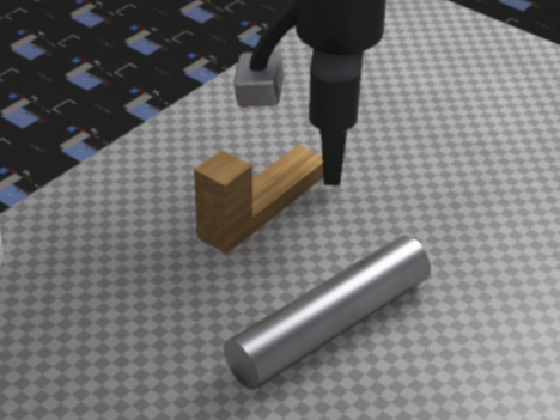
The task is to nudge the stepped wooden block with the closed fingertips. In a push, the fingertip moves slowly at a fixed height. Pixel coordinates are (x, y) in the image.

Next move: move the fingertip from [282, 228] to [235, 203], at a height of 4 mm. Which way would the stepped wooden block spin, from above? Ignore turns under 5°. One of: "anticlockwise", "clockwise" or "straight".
anticlockwise
